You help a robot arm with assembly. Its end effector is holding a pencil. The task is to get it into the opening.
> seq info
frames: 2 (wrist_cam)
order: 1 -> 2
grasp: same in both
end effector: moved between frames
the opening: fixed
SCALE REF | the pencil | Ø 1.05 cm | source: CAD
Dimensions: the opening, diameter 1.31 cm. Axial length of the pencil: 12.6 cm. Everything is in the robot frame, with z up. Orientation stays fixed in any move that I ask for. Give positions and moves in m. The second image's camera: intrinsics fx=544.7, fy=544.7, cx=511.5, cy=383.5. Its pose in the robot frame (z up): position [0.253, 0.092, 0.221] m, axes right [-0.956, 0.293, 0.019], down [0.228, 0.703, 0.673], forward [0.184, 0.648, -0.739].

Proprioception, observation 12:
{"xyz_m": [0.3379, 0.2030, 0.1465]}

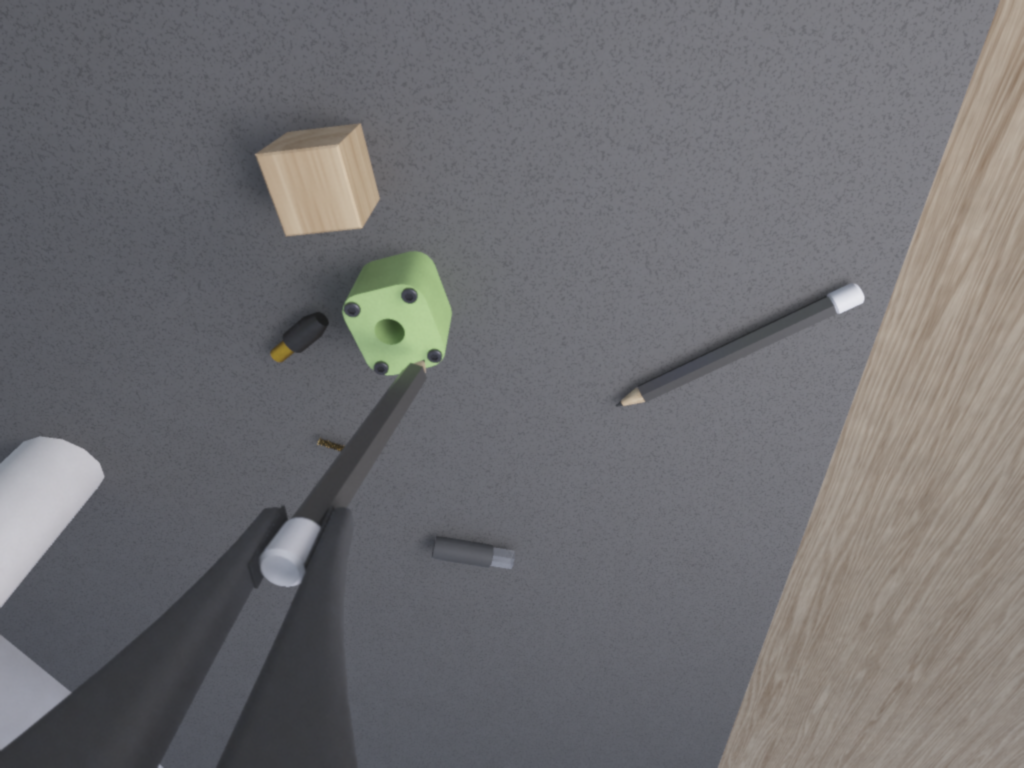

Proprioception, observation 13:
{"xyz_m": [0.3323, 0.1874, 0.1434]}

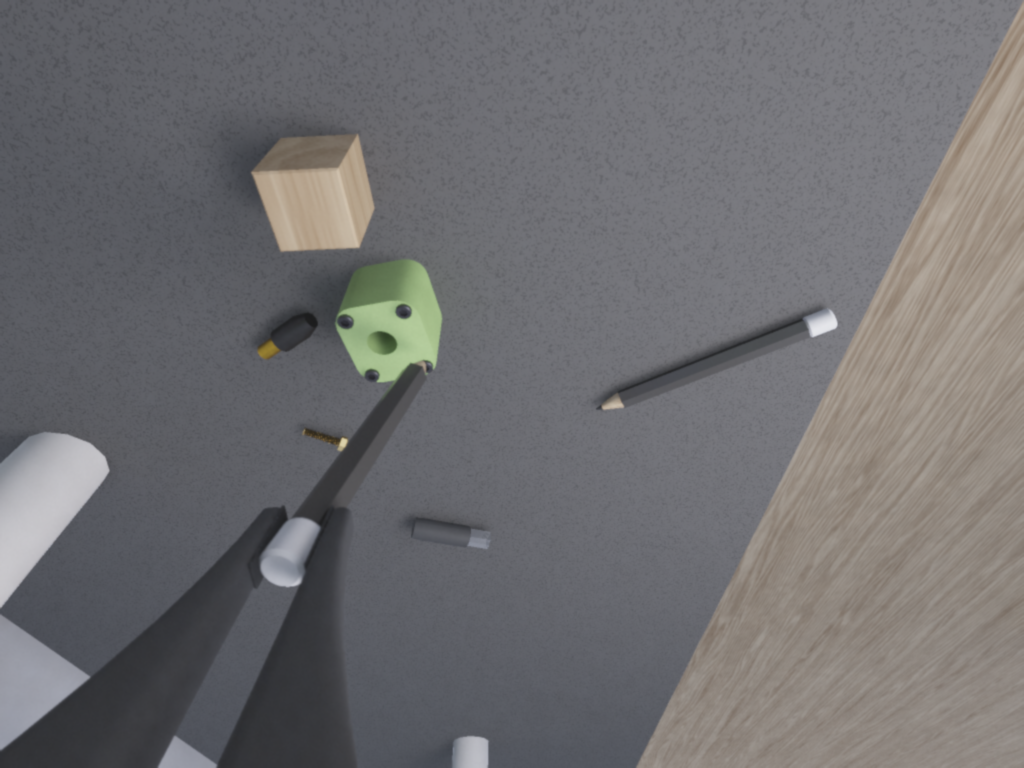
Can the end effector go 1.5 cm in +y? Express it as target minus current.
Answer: [0.0000, 0.0150, 0.0000]
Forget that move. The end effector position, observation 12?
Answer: [0.3379, 0.2030, 0.1465]
